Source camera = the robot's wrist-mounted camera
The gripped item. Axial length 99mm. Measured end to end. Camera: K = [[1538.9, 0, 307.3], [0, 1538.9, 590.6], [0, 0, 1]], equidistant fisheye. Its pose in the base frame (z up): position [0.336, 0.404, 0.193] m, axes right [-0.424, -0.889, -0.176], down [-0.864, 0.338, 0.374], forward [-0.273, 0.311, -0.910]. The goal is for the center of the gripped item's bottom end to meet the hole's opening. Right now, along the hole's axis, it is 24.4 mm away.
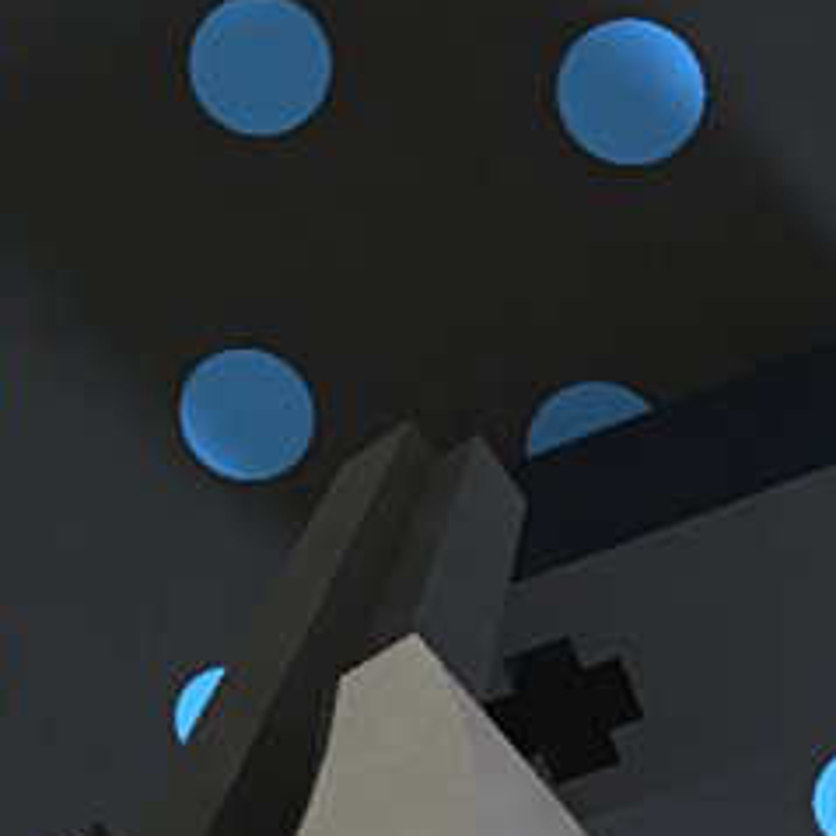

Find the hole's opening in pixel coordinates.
[561, 711]

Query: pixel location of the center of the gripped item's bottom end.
[429, 512]

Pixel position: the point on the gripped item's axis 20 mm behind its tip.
[399, 589]

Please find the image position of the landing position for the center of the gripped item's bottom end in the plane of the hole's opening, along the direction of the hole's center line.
[450, 443]

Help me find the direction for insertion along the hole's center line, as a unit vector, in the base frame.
[0.00, 0.00, -1.00]

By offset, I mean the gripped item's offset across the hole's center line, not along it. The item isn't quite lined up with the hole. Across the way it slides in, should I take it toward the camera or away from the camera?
away

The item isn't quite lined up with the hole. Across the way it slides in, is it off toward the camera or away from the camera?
toward

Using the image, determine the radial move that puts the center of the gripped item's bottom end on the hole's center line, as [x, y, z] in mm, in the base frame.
[-36.4, 0.9, 0.0]

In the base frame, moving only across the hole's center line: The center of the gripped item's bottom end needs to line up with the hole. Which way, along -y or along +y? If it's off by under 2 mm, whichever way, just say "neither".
neither

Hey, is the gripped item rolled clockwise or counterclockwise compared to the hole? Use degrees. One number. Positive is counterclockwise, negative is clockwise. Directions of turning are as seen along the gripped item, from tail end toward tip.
12

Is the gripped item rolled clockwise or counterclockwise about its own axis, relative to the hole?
counterclockwise

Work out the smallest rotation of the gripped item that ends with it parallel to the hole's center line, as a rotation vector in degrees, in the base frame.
[2, 0, 0]

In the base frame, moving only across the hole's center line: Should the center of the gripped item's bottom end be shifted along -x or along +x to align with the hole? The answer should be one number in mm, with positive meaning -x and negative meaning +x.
36

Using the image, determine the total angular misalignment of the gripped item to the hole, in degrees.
2
